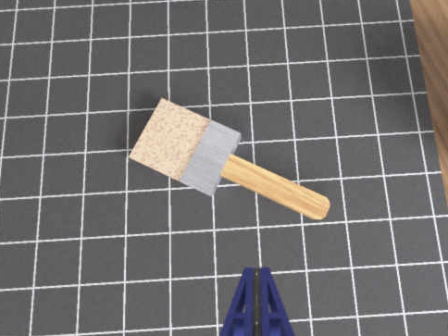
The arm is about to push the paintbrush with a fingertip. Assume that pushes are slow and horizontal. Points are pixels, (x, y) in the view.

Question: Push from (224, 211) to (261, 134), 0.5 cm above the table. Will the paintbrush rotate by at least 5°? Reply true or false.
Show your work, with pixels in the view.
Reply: In the view, it goes mostly up.
The center of mass is at (216, 160).
The push's line passes right of the center of mass.
Pushing up, right of the center of mass, turns it counterclockwise.
Answer: true
